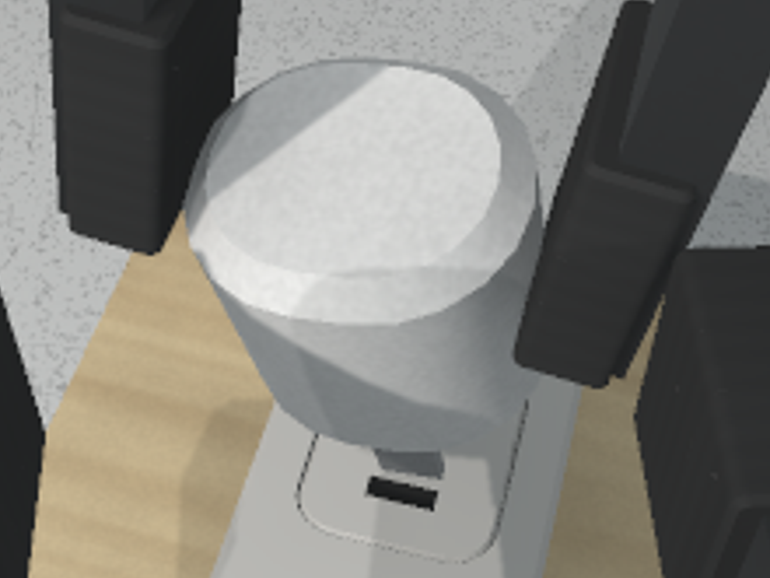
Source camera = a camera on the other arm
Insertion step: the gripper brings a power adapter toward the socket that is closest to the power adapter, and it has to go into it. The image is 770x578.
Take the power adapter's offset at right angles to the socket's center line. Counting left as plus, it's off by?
-0.8 mm
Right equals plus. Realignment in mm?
-0.8 mm
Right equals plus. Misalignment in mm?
0.8 mm
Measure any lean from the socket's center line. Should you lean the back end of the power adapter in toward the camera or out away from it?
away
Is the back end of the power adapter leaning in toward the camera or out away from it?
toward
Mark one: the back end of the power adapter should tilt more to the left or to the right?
right
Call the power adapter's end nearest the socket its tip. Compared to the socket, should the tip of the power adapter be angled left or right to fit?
Left.
